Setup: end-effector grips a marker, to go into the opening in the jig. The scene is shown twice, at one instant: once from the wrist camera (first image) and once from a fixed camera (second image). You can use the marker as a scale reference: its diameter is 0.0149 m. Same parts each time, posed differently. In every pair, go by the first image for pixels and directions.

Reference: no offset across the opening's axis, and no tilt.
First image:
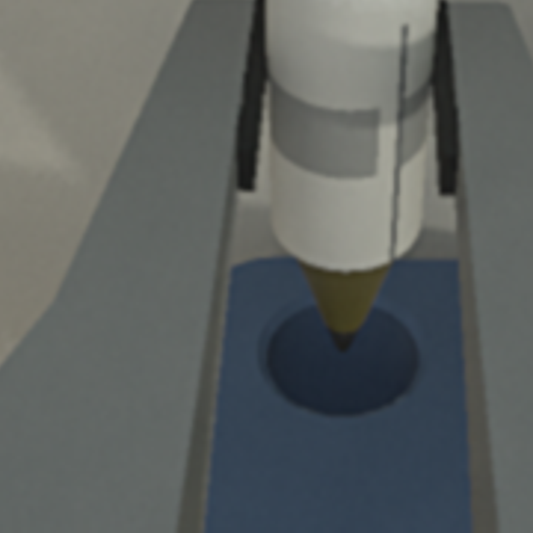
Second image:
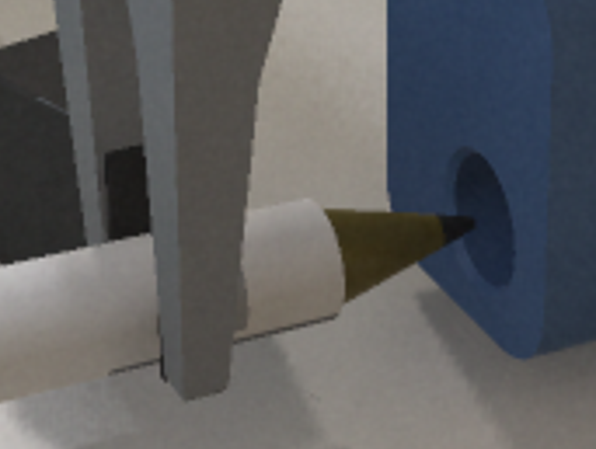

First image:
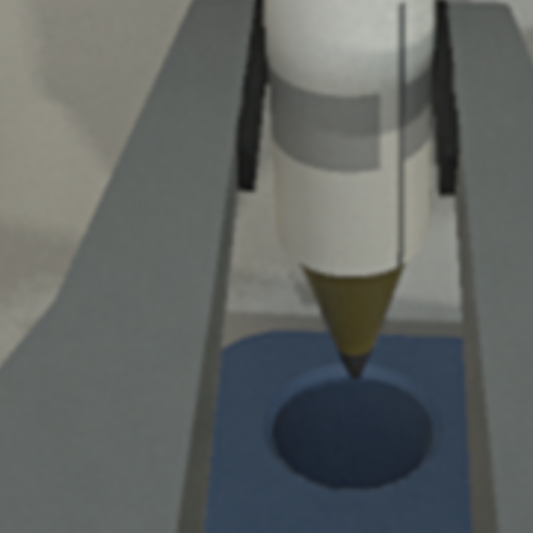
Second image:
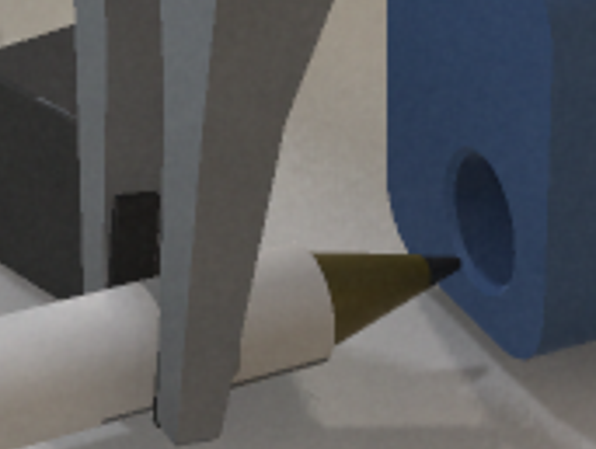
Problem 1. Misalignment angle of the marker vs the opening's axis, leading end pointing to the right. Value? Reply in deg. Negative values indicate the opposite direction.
2
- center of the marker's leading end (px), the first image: (355, 374)

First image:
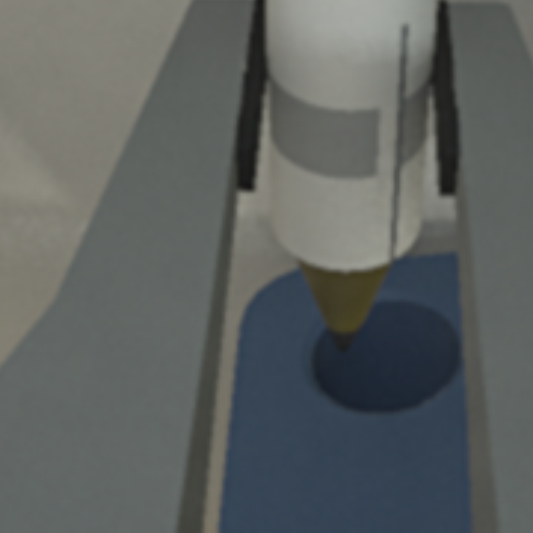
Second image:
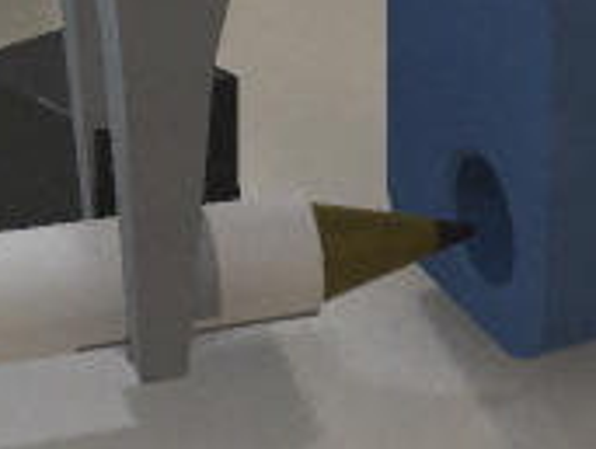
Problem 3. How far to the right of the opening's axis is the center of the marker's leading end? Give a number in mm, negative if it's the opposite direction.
-4.5
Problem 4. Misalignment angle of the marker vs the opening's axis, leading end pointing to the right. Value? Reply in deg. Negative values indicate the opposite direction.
-8
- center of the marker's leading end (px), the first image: (342, 346)

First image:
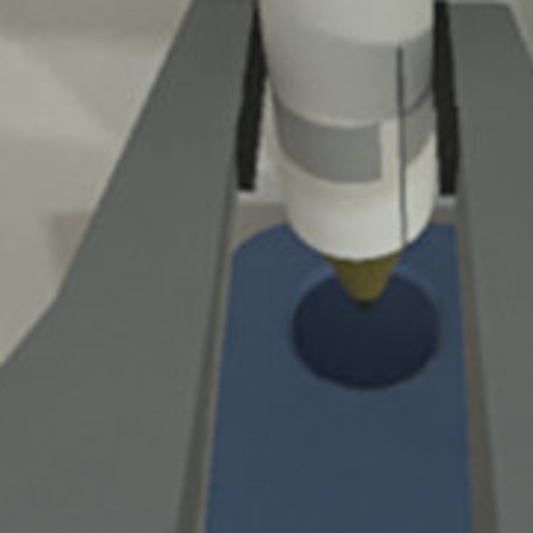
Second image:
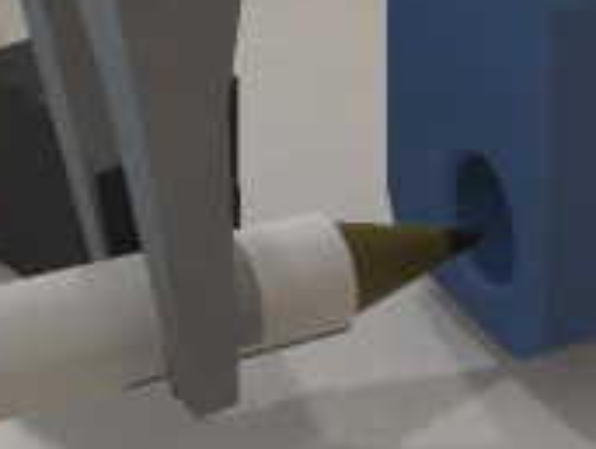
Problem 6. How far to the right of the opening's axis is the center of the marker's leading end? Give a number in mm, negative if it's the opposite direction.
-0.1
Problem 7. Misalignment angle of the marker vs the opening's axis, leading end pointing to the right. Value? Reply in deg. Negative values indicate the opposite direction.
3
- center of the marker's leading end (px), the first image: (365, 307)
